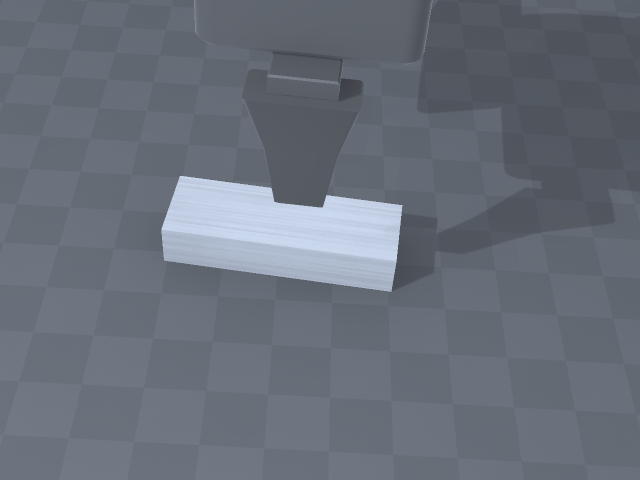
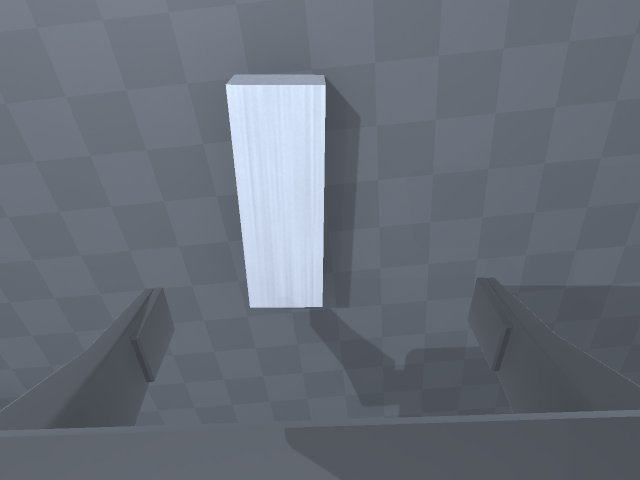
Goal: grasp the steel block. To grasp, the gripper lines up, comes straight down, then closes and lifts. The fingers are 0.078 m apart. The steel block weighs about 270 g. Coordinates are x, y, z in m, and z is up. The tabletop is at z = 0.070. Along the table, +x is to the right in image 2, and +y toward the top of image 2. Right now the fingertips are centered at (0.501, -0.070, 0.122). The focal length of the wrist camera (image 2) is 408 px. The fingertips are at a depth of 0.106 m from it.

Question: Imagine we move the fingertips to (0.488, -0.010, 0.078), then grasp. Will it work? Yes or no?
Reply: No

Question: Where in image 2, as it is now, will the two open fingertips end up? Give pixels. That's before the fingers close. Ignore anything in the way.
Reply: (126, 31) and (411, 23)

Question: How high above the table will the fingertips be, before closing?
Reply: 0.008 m
